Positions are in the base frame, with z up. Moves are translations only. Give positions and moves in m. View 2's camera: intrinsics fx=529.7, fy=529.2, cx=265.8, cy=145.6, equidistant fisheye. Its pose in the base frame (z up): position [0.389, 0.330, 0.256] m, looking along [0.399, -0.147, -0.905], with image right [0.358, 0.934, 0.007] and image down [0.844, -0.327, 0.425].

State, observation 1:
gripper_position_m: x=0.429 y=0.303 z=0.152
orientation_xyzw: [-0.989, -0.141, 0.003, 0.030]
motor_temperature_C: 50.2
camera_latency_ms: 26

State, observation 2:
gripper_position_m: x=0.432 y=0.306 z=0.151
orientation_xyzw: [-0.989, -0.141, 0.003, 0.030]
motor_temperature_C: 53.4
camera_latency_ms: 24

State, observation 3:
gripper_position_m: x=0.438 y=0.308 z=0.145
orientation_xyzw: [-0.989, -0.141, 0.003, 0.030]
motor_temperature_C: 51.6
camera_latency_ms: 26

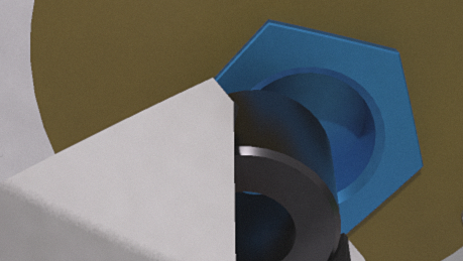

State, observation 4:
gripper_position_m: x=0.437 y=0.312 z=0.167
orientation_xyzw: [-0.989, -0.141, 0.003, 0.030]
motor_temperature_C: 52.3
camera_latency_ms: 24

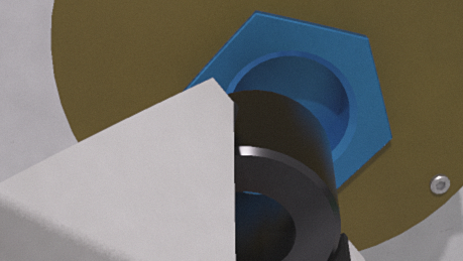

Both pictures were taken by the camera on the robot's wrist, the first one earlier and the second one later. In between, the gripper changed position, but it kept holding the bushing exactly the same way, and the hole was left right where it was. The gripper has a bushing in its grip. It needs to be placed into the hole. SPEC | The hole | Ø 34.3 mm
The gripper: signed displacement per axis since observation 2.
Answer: x=0.005 y=0.006 z=0.016
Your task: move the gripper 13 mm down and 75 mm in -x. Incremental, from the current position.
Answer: x=-0.075 y=0.000 z=-0.013
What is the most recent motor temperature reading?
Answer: 52.3 C
